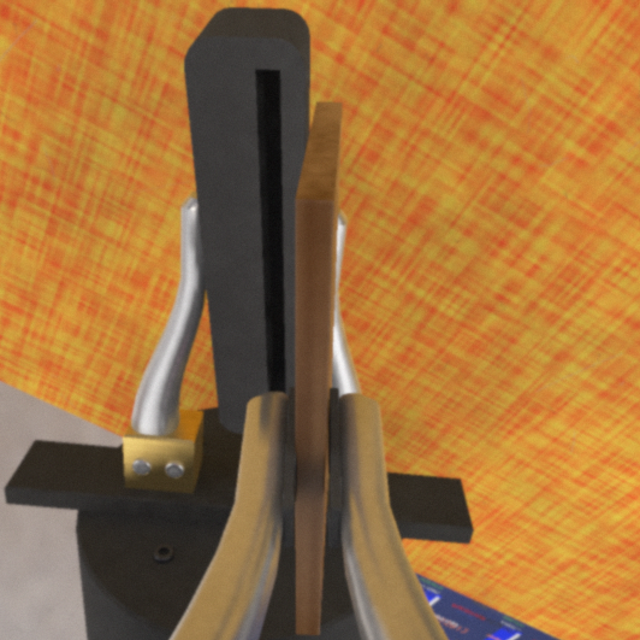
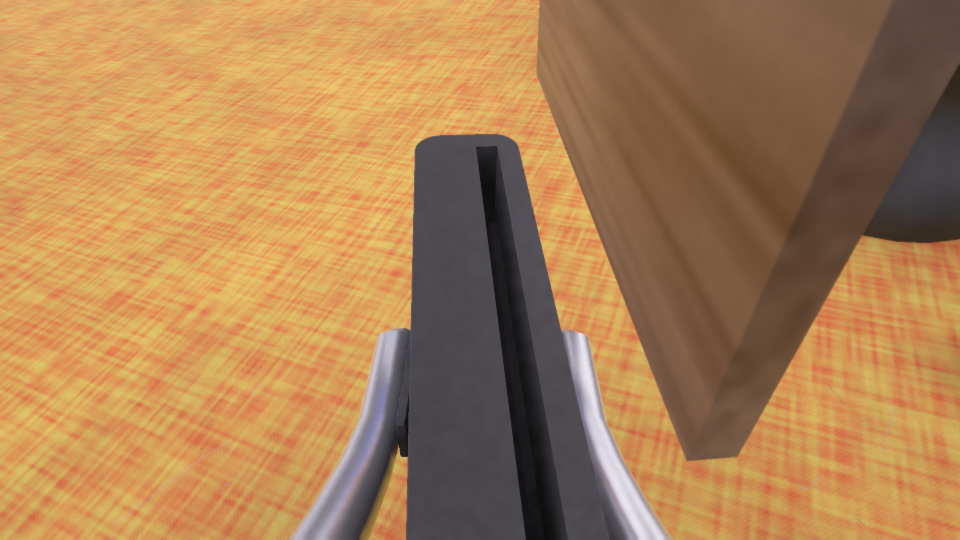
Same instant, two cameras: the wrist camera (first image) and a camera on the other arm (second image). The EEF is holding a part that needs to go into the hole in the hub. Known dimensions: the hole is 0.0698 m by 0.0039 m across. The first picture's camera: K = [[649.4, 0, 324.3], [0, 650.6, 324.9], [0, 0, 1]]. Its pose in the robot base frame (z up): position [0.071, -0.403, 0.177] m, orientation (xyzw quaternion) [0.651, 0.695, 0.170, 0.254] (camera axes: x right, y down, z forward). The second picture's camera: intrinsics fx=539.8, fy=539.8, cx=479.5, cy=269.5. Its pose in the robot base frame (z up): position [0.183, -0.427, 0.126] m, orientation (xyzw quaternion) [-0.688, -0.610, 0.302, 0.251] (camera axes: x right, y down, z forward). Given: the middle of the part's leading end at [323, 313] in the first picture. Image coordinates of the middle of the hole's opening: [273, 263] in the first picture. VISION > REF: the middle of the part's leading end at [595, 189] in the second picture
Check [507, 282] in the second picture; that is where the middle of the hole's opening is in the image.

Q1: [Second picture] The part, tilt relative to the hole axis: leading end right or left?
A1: right

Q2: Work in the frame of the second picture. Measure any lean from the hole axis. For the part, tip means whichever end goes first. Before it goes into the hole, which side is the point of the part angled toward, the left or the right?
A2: It's angled toward the right.

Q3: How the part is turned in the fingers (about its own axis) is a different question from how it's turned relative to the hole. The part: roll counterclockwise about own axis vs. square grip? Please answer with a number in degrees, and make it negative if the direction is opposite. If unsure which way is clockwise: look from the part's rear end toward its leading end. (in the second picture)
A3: 0

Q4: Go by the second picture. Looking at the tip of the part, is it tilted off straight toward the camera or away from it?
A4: Toward

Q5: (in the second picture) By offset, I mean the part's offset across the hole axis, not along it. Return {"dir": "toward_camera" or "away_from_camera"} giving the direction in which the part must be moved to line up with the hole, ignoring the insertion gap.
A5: {"dir": "toward_camera"}

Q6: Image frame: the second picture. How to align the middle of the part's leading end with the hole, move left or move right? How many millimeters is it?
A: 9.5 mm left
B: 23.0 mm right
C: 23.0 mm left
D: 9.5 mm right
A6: A

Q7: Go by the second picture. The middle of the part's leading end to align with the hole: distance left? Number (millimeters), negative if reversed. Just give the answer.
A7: 9.5
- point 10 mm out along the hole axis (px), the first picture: [268, 292]
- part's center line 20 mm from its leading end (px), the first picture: [317, 387]
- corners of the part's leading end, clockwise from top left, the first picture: [316, 101], [342, 102], [328, 463], [310, 462]
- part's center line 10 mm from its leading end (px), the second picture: [606, 109]
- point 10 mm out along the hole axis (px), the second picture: [511, 226]
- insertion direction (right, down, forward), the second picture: [-0.01, 0.71, 0.70]
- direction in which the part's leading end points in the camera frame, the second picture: [0.02, 0.75, 0.66]
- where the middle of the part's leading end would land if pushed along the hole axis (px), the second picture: [577, 280]
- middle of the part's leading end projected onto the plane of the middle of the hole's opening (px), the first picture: [325, 266]
